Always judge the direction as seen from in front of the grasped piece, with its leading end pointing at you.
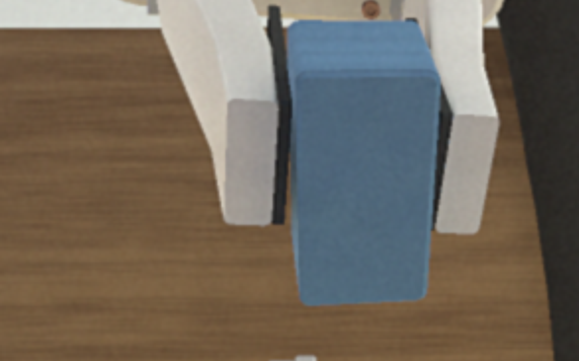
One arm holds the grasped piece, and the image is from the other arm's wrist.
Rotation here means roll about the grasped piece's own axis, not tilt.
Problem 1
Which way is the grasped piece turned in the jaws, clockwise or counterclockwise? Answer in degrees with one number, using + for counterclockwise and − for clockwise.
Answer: 5

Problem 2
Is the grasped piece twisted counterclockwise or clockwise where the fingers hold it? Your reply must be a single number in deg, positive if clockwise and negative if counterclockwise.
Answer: -5

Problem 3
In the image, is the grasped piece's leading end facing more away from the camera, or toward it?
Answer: Toward
